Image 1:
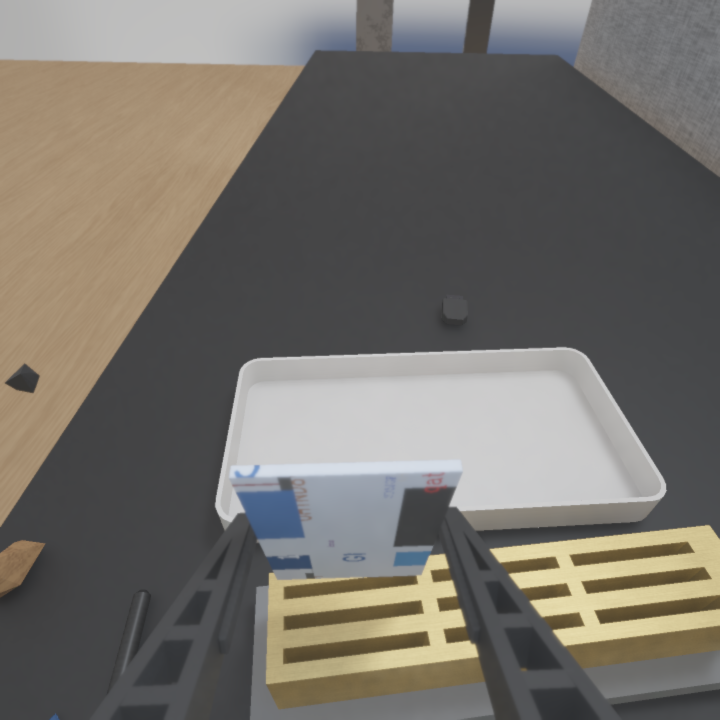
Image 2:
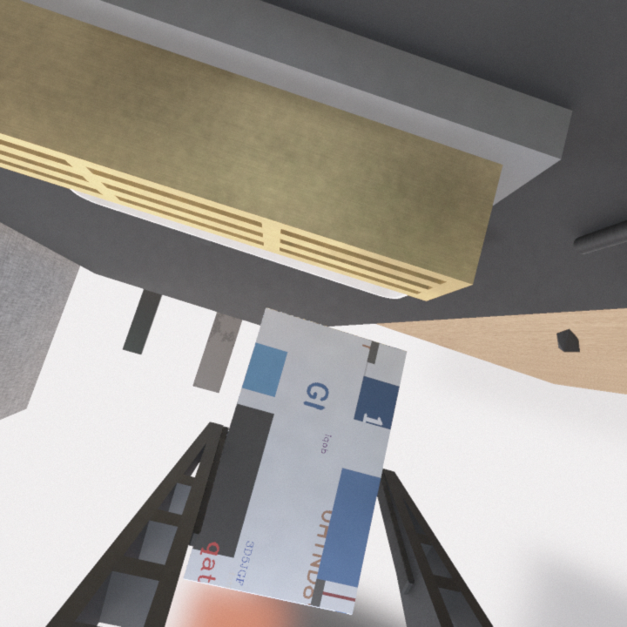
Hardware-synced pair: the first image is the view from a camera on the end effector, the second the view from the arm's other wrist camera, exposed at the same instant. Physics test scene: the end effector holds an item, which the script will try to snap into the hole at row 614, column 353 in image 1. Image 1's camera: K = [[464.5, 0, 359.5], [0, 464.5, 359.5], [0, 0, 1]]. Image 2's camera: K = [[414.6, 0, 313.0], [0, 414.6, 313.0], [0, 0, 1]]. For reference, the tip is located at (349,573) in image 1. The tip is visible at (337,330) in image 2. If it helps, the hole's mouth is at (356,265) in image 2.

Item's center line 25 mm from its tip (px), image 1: (349,550)
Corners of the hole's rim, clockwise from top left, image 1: (283,616), (421,599), (424,613), (283,630)
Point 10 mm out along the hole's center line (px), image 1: (353,604)
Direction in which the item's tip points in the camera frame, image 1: [-0.01, 0.64, 0.77]
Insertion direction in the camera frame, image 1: [-0.01, 0.73, 0.68]
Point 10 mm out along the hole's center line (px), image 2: (347,293)
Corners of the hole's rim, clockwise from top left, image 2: (280,238), (433,287), (428,289), (279,242)
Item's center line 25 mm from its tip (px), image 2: (318,404)
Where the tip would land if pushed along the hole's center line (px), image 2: (355,269)
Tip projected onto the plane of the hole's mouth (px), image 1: (350,597)
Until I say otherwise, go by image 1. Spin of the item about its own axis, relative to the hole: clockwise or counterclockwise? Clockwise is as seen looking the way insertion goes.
Clockwise
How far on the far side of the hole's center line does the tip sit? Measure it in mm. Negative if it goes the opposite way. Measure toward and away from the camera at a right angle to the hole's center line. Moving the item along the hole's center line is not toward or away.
6.1
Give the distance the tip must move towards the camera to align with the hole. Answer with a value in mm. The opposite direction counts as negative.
6.1
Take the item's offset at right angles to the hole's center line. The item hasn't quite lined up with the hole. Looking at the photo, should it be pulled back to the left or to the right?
It should be pulled back to the right.
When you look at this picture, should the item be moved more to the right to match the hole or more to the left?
right
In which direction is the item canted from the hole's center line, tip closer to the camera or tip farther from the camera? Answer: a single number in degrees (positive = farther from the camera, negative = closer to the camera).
8
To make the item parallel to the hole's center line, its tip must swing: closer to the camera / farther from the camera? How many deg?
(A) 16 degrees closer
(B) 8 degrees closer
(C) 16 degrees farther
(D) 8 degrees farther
B
